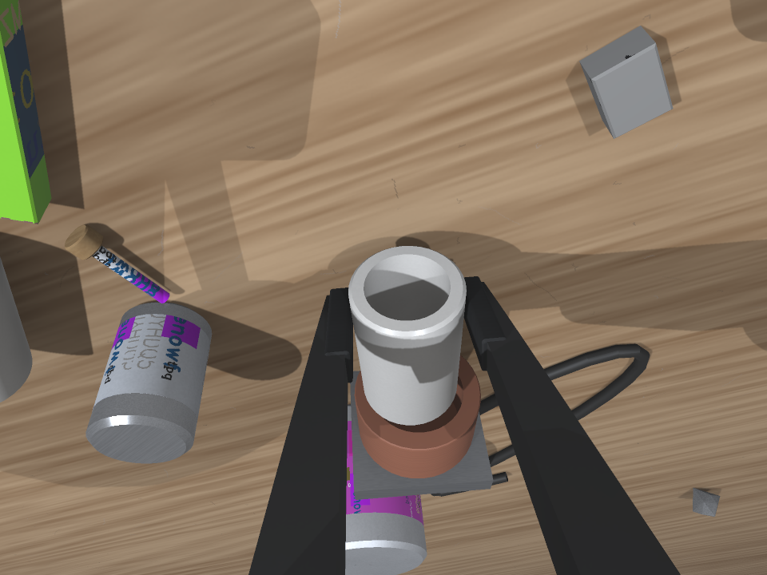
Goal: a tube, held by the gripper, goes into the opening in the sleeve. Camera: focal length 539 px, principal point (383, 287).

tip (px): (410, 381)
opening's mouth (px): (417, 390)
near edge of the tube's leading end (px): (408, 425)
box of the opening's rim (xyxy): [371, 352, 463, 432]
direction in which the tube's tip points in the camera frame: [0.05, 0.64, 0.76]
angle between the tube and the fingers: 68 degrees
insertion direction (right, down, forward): [0.03, 0.65, 0.76]
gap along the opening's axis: 6.8 mm
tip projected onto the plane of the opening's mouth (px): (409, 391)
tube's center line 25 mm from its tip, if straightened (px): (410, 341)
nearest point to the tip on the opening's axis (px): (417, 380)
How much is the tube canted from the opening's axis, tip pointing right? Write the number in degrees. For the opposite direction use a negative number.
+2
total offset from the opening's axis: 2.9 mm
